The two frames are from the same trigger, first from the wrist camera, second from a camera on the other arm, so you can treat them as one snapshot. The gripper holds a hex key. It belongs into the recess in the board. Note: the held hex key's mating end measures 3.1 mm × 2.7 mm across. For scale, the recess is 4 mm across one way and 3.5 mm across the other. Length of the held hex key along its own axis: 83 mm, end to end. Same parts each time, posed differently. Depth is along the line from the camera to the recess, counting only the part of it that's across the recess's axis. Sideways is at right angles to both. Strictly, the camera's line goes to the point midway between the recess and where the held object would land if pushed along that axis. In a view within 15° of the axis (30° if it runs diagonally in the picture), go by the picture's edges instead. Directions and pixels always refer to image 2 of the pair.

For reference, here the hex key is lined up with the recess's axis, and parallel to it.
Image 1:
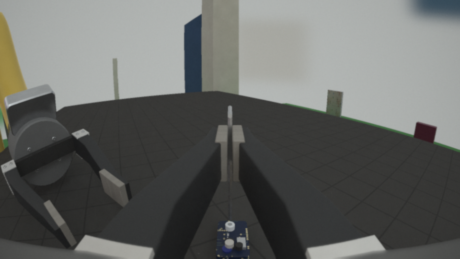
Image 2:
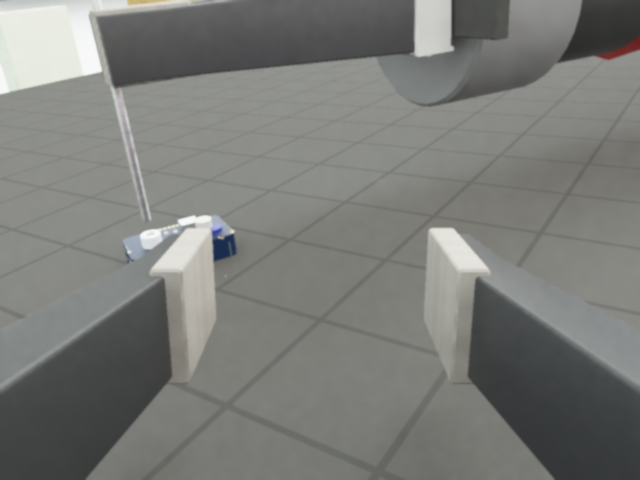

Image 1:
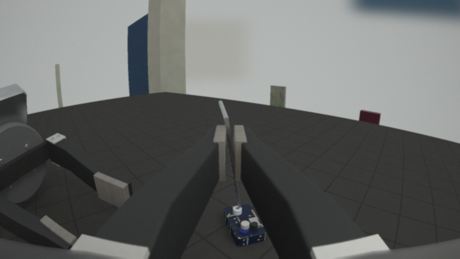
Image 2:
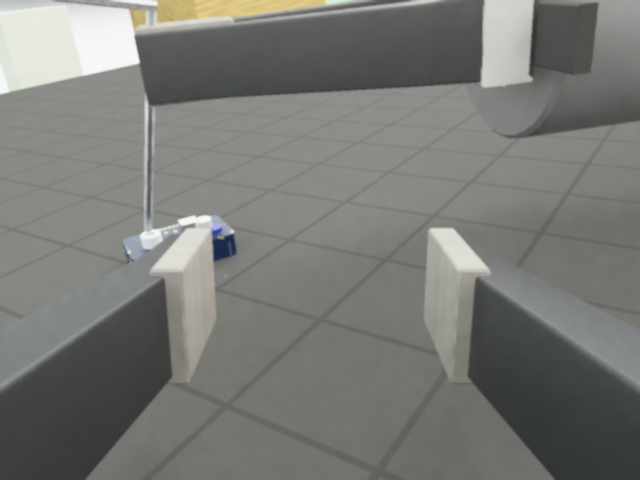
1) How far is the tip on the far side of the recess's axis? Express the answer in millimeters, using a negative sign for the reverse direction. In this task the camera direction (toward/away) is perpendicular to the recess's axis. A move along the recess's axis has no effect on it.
1.9

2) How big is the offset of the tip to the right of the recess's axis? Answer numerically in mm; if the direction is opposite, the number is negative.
-0.5

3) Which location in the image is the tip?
[148, 230]

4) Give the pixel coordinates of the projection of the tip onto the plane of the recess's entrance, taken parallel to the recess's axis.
[148, 232]

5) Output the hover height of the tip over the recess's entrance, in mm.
0.7

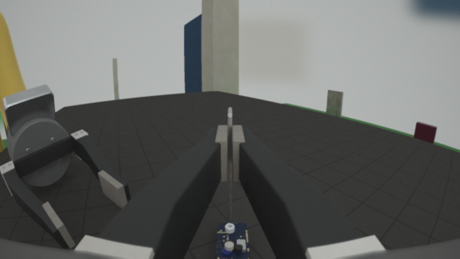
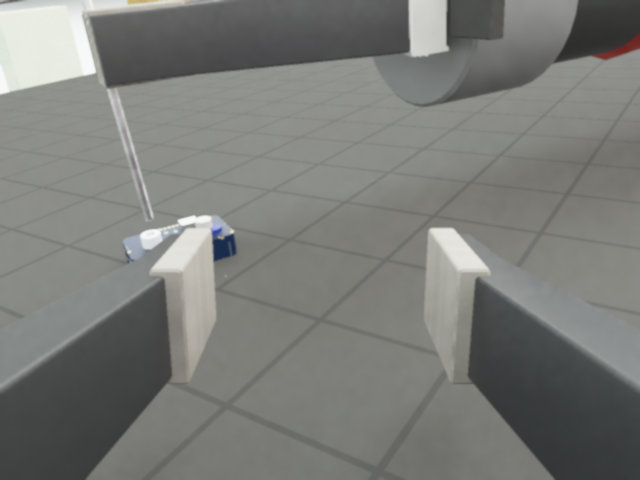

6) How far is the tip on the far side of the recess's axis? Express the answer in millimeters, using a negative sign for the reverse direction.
0.1

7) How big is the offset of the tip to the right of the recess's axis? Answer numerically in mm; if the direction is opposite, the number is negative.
1.1

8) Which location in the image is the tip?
[149, 219]

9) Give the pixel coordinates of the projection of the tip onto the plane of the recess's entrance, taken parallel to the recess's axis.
[152, 233]

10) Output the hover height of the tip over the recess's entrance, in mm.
5.6
